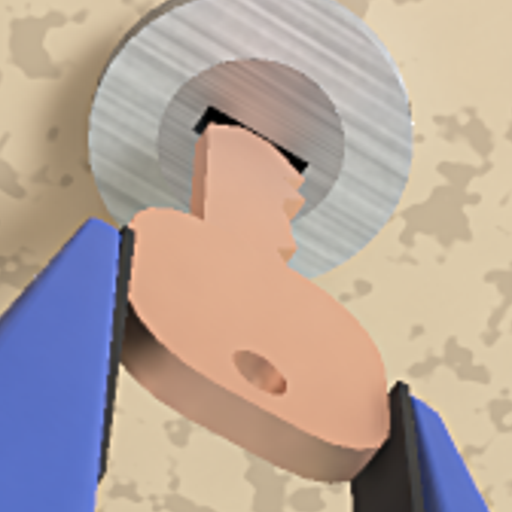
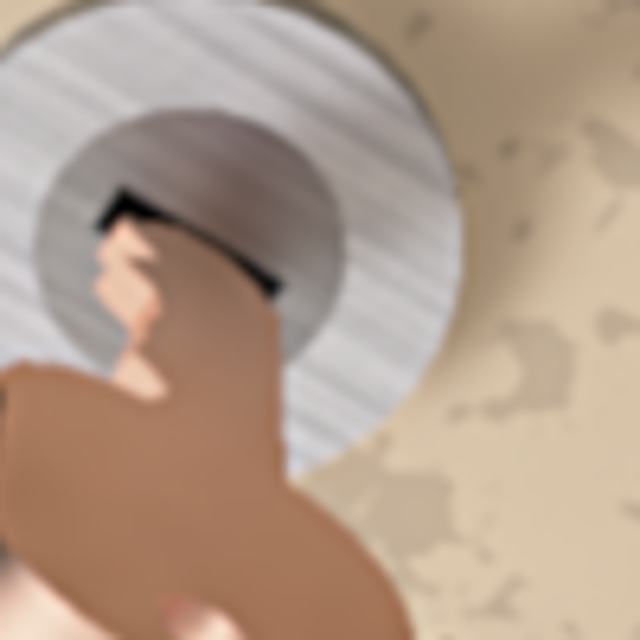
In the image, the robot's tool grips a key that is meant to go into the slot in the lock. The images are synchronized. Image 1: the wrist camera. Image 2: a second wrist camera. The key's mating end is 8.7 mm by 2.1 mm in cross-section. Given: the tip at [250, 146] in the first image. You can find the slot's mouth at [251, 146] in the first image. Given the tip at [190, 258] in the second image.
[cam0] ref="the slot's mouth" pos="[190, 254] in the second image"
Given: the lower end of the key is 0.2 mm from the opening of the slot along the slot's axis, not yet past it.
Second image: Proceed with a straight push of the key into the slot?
Yes. It's lined up and straight, so guide it straight in.
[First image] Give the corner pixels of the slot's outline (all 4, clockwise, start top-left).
[209, 104], [309, 163], [291, 188], [192, 130]
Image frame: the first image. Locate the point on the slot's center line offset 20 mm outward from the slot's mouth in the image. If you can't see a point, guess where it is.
[249, 267]
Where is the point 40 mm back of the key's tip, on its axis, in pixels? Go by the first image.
[246, 423]
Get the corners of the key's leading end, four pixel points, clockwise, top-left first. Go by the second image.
[178, 227], [226, 255], [202, 289], [154, 261]
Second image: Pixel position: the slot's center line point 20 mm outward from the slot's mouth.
[186, 456]
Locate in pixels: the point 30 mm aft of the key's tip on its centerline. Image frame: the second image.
[184, 580]
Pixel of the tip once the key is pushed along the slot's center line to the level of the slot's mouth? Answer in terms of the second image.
[190, 257]
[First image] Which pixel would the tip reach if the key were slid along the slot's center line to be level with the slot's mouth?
[250, 145]
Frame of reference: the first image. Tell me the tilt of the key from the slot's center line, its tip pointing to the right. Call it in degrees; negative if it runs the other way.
0
